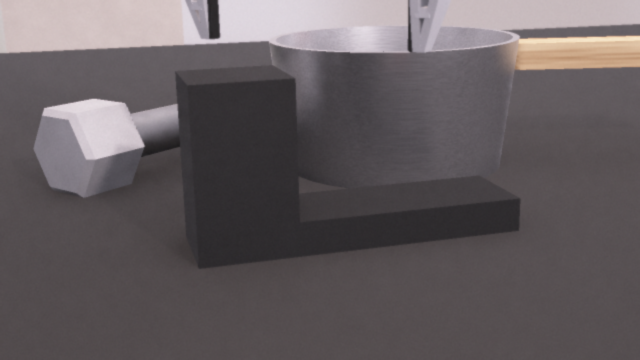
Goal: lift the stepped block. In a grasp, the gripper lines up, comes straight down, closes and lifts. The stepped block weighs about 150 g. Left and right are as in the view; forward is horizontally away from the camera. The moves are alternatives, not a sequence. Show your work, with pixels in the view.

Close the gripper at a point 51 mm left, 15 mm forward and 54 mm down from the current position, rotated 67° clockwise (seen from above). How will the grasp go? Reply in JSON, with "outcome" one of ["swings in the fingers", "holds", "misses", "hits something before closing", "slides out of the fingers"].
Open fingertips: (139, 208) and (222, 150)
Their height above the table: 29 mm
Way in: clear.
The fingers overlap it by 42 mm from their tips.
They meet a corner or a slope.
That's too steep for friction to hold.
Answer: {"outcome": "slides out of the fingers"}

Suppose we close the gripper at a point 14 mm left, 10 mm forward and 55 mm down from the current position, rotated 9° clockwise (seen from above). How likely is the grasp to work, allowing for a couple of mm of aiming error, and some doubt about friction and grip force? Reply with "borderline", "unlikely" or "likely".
Open fingertips: (206, 162) and (358, 201)
Their height above the table: 28 mm
Way in: clear.
The fingers overlap it by 43 mm from their tips.
Width at the pads: 42 mm
Once gripped, the pads press on it about 15° from head-on.
Weight: about 150 g
Center of mass: (291, 179), 9 mm horizontally from the middle of where it's gripped
The pads can hold that.
Answer: likely

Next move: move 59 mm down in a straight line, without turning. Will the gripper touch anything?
Path of the gripper's tip: (306, 44) to (310, 195)
Height above the table: 83 mm to 24 mm
After 13 mm, a finger hits the stepped block at (217, 69).
Answer: Yes.

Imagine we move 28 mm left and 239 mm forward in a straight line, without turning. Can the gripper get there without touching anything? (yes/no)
Path of the gripper's tip: (306, 44) to (268, 2)
Height above the table: 83 mm to 83 mm
Nothing is in the way.
Answer: yes
